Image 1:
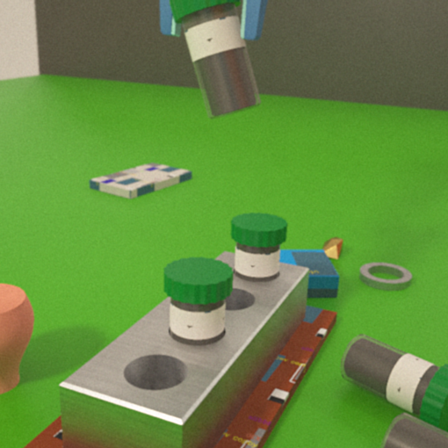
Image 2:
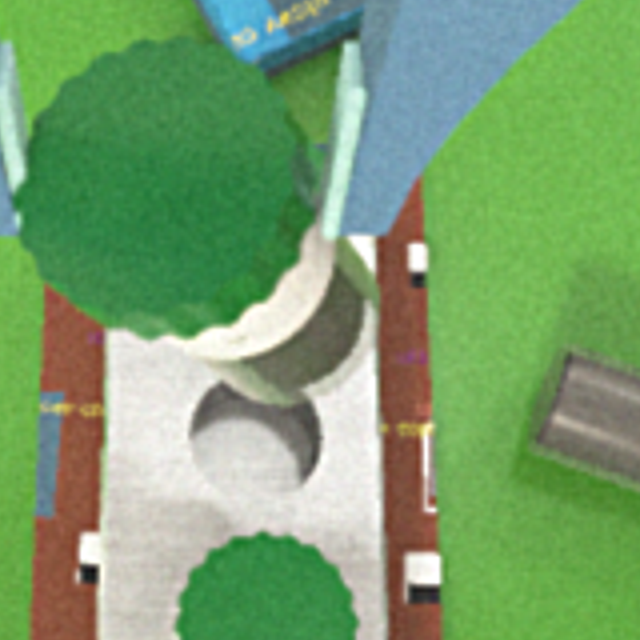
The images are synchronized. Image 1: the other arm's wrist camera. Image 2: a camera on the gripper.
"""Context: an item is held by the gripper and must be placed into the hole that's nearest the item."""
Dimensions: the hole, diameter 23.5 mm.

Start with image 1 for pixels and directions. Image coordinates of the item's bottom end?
[235, 112]
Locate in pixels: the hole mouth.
[229, 298]
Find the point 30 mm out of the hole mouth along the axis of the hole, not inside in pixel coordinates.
[232, 237]
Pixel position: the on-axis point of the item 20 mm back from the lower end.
[222, 64]
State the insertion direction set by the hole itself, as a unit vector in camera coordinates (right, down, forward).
[-0.04, 0.94, 0.34]
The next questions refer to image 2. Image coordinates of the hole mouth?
[256, 436]
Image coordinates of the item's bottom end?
[292, 316]
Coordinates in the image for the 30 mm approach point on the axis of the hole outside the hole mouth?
[266, 399]
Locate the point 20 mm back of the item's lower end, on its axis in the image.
[242, 266]
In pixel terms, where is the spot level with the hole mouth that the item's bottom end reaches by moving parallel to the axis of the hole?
[254, 447]
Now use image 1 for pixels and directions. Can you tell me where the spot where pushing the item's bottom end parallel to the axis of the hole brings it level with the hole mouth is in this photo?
[227, 300]
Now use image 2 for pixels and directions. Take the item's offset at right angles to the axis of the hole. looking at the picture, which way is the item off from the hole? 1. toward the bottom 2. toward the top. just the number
1
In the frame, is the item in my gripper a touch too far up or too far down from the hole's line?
down
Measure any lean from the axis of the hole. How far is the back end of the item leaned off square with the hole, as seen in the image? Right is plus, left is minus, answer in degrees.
-20°
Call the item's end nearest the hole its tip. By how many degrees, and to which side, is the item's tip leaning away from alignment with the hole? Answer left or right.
20 degrees, right
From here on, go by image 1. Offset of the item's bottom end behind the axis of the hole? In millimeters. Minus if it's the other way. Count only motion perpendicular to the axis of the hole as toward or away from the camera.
-2
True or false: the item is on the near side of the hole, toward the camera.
True
